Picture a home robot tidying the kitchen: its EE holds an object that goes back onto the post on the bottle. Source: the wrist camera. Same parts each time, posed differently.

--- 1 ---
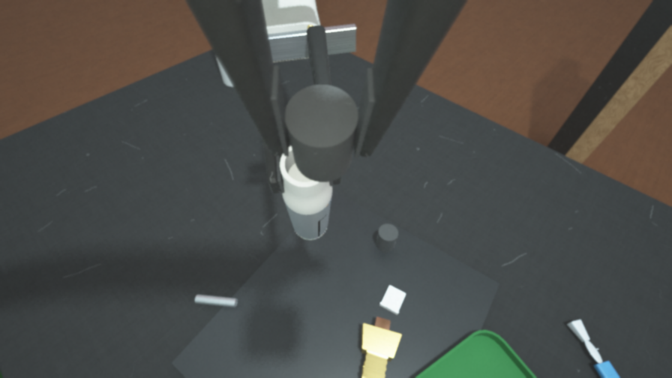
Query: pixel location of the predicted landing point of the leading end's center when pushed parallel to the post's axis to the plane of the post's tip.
(322, 161)

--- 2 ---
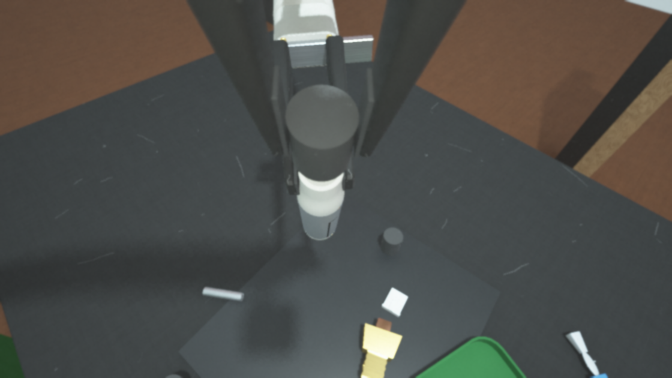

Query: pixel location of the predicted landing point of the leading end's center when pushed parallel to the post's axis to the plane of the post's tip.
(321, 168)

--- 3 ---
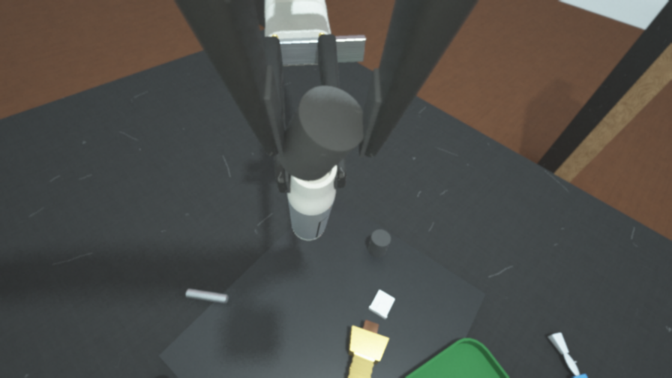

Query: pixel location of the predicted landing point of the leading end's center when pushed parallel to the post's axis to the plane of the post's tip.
(305, 166)
